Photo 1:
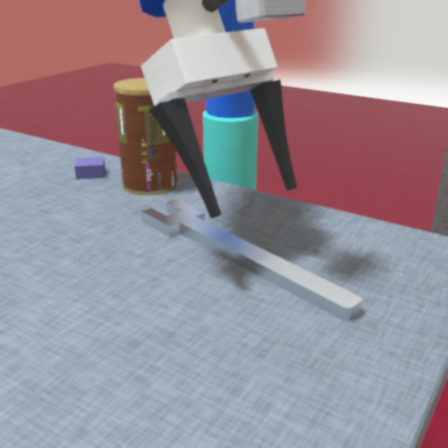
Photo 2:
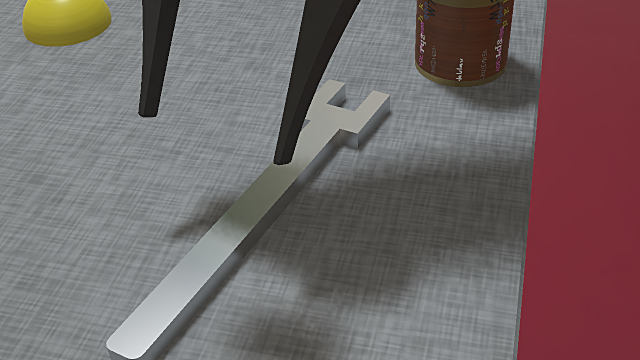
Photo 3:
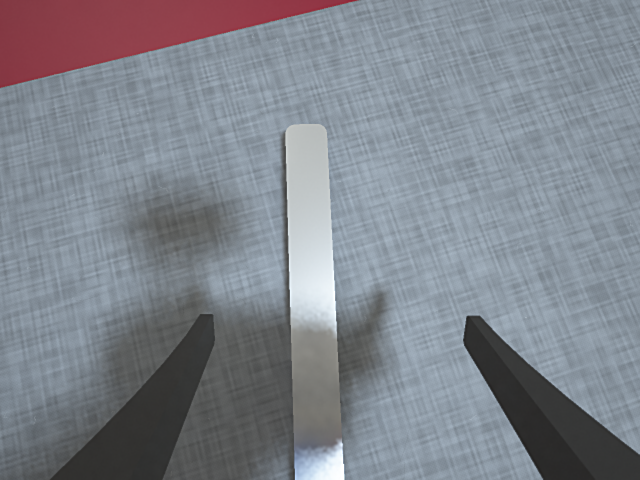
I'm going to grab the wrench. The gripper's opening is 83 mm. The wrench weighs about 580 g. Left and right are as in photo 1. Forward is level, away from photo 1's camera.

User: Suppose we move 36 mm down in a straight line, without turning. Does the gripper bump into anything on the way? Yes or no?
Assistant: No
